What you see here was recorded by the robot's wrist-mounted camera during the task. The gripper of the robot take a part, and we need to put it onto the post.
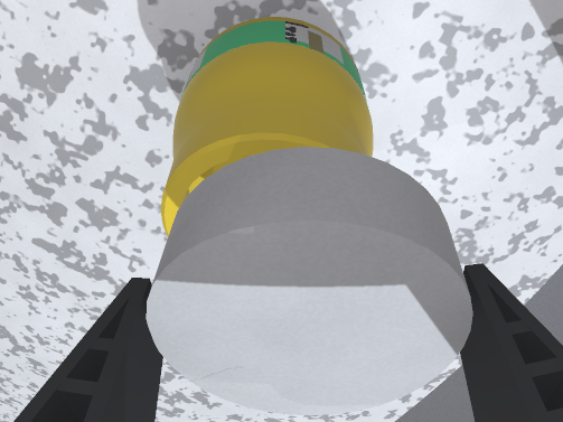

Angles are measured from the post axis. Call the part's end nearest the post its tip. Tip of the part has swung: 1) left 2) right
2
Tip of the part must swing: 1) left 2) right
1
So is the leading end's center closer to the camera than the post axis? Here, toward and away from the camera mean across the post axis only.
Yes
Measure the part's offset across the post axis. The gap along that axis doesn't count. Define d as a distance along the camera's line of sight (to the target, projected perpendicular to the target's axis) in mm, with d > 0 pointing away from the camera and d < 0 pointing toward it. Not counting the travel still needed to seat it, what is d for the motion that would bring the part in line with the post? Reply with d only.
8.9
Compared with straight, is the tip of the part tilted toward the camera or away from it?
The tip is tilted 2° away from the camera.
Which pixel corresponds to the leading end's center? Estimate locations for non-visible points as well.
[309, 264]
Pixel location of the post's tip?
[269, 227]
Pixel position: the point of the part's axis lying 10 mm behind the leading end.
[309, 300]
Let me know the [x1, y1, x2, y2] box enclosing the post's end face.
[164, 140, 375, 293]
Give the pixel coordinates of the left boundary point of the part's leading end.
[171, 256]
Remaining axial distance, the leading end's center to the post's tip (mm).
20.6 mm
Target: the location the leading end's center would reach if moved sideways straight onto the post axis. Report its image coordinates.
[266, 291]
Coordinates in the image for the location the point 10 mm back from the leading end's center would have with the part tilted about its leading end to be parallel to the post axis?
[311, 301]
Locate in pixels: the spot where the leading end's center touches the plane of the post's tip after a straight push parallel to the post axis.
[306, 199]
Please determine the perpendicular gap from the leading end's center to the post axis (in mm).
12.6
